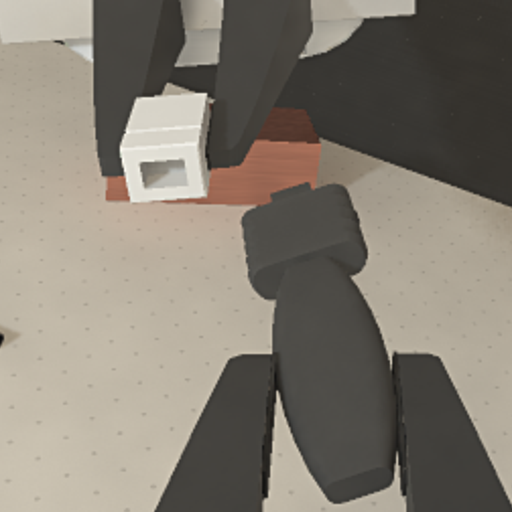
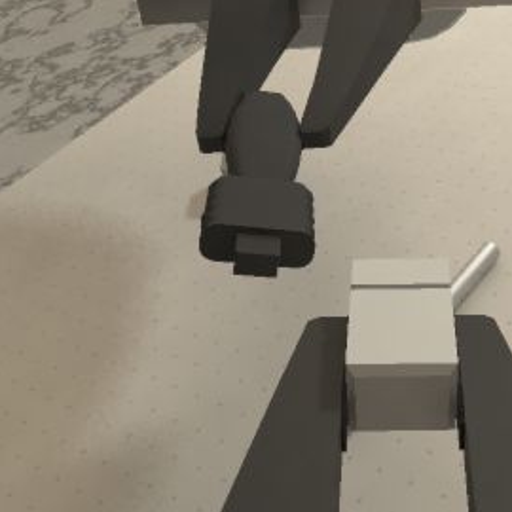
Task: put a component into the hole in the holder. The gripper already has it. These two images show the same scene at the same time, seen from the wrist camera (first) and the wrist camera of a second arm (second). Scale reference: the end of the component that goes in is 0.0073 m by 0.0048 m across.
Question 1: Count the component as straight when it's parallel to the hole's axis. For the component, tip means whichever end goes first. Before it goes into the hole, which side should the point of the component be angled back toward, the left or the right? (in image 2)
It should be angled back toward the left.
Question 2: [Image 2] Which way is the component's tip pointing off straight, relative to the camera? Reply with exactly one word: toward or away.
toward
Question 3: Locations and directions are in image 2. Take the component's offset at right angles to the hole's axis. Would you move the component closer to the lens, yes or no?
Yes
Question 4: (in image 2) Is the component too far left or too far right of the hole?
left
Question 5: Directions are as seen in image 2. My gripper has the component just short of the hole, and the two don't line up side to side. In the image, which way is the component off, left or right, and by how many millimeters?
Left, 23.5 mm
